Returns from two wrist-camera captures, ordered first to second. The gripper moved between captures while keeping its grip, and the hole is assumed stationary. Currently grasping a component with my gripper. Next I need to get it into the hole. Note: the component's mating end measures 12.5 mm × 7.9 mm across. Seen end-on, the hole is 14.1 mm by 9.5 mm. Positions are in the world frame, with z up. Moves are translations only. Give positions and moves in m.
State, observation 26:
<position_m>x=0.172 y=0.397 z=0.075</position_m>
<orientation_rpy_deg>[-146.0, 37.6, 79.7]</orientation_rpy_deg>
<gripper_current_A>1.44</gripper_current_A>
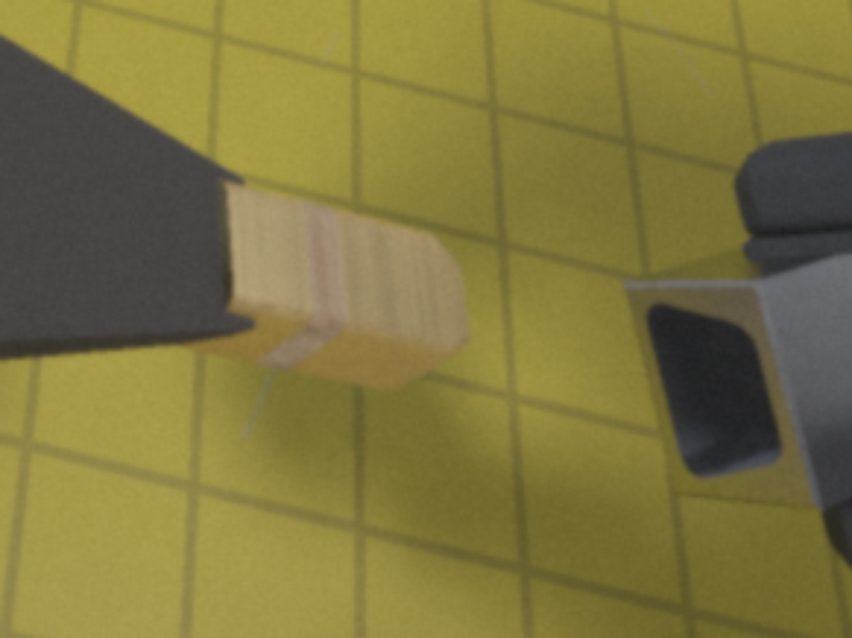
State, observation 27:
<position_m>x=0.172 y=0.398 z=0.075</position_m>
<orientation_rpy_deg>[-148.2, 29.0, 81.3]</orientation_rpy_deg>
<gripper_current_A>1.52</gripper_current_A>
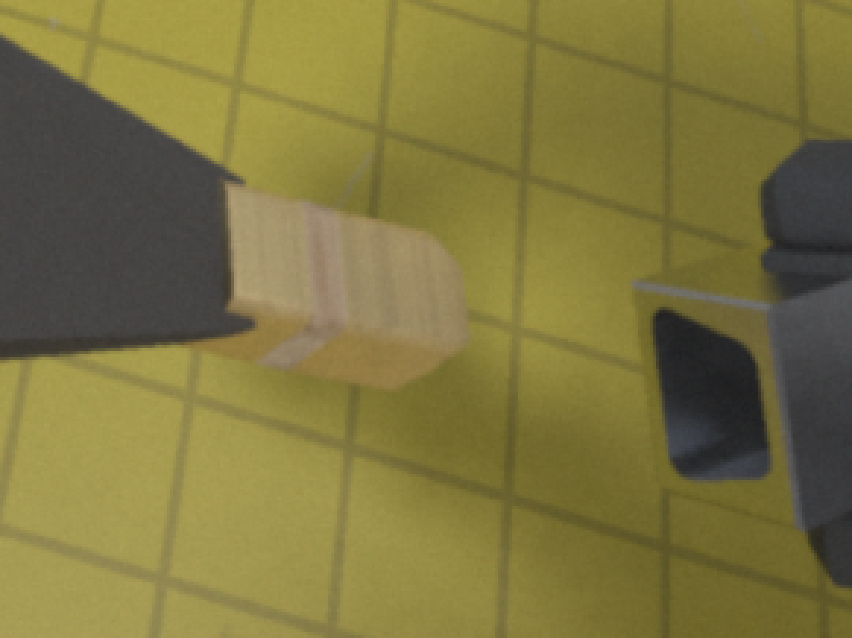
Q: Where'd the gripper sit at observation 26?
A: x=0.172 y=0.397 z=0.075
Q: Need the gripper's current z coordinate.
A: 0.075 m
